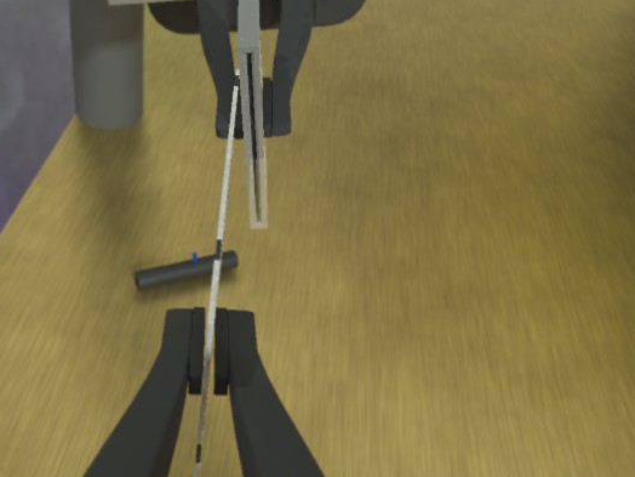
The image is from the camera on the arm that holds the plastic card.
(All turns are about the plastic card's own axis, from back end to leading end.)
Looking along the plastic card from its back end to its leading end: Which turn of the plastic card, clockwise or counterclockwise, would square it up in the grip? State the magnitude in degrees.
counterclockwise, 3 degrees
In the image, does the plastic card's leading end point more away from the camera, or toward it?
away
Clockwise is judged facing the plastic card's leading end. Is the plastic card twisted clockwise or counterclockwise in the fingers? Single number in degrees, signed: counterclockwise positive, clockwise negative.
3
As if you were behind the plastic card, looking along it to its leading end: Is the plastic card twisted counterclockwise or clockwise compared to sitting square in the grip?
clockwise
